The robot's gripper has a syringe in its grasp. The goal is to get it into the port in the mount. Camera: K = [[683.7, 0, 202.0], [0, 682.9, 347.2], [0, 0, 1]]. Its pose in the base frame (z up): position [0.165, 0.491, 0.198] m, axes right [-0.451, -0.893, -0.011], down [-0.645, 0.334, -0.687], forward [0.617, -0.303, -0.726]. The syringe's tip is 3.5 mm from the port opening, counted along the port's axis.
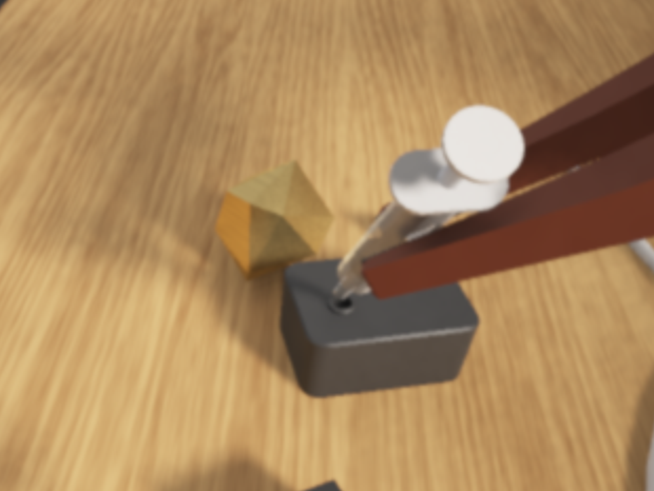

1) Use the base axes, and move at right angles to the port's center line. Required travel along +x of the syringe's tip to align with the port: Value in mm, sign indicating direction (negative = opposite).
-1.0
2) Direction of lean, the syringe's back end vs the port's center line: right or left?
right
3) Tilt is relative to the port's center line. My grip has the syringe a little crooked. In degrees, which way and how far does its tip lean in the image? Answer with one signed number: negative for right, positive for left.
12°
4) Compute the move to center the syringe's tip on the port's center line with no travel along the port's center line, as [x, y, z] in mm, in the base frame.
[-1.0, -0.9, 0.0]
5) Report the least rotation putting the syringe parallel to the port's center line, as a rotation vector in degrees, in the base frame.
[11, 31, 0]
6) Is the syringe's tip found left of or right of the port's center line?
left
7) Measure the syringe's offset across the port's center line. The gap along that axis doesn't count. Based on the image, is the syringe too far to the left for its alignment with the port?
Yes
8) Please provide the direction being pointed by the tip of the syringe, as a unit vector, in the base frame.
[0.51, -0.18, -0.84]
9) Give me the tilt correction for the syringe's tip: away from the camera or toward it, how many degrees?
Toward the camera, 31°
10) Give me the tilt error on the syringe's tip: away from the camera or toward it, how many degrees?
Away from the camera, 31°
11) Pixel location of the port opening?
[342, 302]
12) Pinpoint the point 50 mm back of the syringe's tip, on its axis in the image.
[389, 241]
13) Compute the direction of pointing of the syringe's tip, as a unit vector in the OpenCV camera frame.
[-0.06, 0.19, 0.98]
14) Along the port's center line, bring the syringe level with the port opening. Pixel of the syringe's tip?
[338, 301]
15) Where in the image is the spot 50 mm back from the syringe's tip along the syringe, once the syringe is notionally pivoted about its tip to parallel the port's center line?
[364, 157]
